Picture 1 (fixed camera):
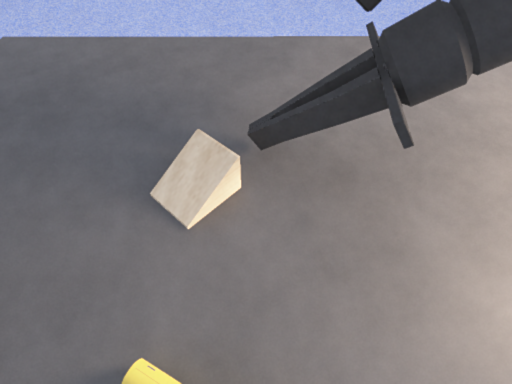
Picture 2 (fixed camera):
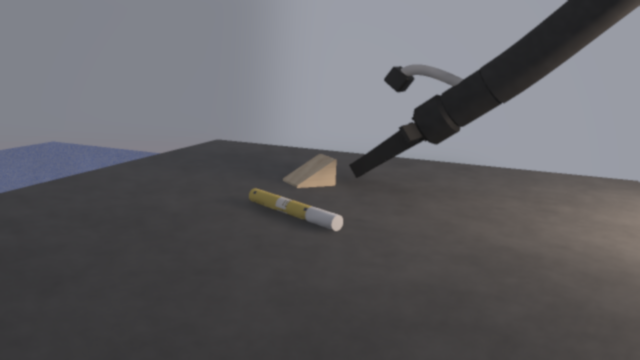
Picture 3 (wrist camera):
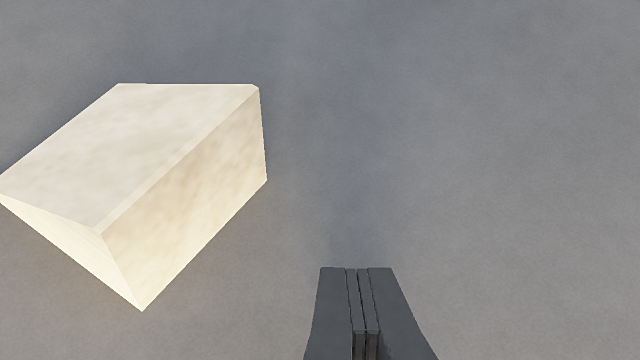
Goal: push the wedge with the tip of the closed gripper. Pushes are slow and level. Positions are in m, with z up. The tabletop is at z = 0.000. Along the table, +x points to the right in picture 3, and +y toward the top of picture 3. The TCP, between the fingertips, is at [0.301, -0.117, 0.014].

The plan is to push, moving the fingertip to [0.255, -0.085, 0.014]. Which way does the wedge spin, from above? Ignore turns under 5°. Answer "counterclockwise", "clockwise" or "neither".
neither

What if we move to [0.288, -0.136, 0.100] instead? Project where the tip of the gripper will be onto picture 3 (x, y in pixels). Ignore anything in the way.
[274, 90]

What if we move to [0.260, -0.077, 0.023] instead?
[181, 135]
